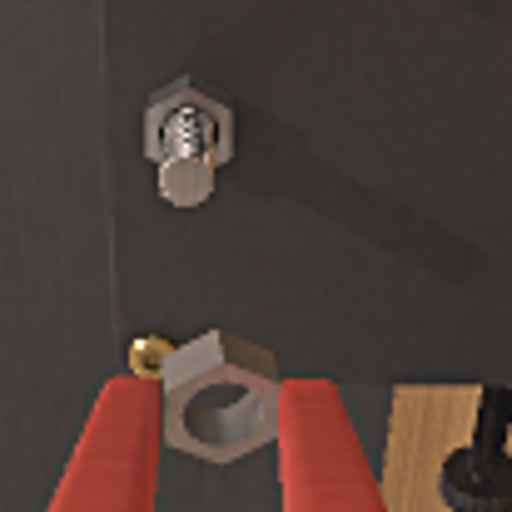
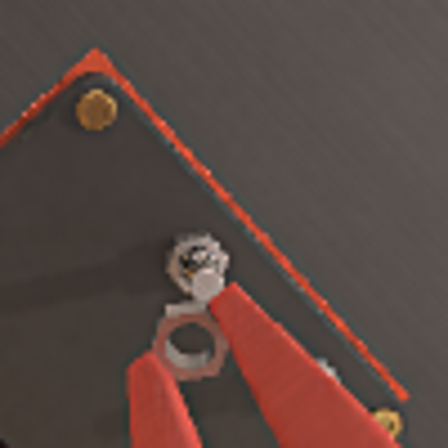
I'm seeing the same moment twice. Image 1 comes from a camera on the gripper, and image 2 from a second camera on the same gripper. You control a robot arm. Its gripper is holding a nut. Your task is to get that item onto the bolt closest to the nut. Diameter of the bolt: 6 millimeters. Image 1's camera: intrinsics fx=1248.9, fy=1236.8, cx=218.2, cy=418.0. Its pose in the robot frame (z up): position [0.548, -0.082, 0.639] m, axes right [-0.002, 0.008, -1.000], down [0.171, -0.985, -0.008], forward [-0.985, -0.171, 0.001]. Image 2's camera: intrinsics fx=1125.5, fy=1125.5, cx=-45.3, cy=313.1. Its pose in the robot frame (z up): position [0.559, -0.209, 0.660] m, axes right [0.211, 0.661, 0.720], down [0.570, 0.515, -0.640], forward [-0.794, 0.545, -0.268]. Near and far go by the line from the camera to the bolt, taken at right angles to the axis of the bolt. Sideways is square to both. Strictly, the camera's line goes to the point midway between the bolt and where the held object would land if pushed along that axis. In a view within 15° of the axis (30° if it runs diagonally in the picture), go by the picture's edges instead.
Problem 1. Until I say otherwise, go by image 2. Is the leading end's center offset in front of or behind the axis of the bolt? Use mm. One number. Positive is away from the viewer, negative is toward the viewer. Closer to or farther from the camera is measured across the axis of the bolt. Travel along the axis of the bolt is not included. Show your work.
Image 2: leading end at [191, 333], bolt at [207, 286]
Image 1: leading end at [215, 379], bolt at [186, 181]
Let g be the gap along the axis, d the offset away from image 2's camera, and s the offset to the right in image 2
s ≈ -4.9 mm
In image 2 it looks 5.2 mm out along the axis: 0.31 g + 0.95 d + 0.04 s = 5.2
In image 1 it looks 16.8 mm out along the axis: 0.4 g - 0.89 d - 0.24 s = 16.8
Solving: g = 30.0 mm, d = -4.1 mm
=> -4.1
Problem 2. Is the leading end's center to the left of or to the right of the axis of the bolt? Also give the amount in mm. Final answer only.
4.9 mm left
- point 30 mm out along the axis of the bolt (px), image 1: [177, 323]
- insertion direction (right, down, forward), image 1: [0.01, -0.56, 0.83]
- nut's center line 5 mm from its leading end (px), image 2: [190, 346]
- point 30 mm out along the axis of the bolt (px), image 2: [235, 345]
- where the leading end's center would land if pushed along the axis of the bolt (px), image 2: [170, 275]
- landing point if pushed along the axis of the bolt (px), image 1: [217, 229]
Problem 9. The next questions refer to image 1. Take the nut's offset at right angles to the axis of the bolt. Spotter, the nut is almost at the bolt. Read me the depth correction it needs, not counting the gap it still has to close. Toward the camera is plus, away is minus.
+5.4 mm
